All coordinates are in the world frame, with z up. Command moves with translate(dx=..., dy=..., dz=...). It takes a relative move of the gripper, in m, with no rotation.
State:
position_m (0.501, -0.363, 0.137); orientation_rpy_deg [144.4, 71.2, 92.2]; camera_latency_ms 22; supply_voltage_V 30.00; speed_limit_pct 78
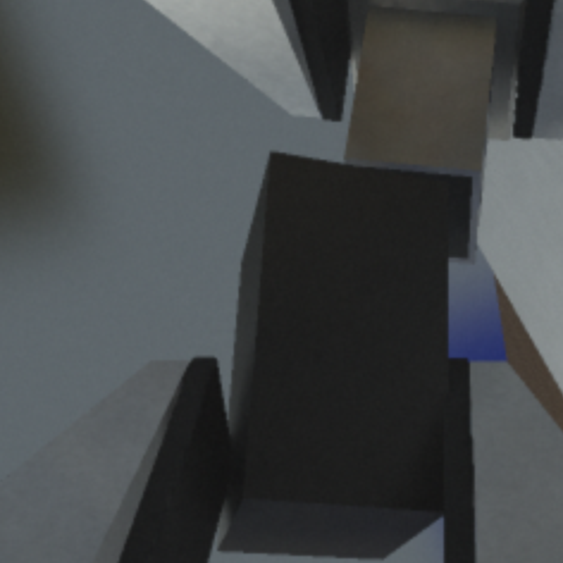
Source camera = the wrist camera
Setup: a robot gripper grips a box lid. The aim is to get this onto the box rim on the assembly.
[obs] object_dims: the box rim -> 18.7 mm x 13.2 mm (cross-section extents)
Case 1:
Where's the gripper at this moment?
(0.501, -0.363, 0.137)
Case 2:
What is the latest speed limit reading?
78%
